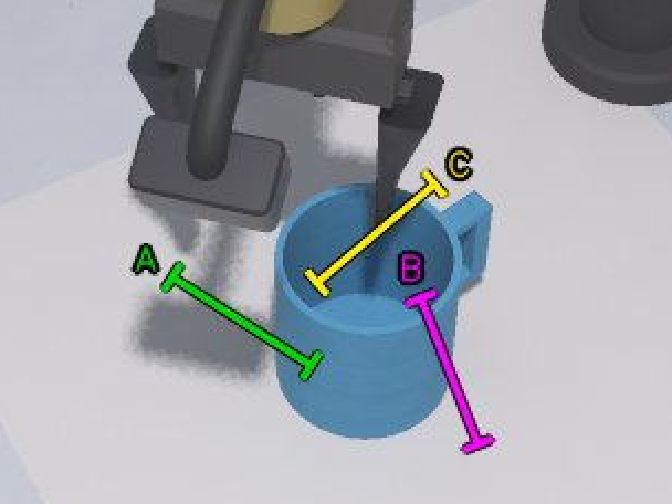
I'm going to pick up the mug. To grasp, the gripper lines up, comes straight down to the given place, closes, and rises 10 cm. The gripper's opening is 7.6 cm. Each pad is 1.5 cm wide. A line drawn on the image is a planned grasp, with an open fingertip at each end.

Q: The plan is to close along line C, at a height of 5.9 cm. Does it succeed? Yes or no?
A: Yes
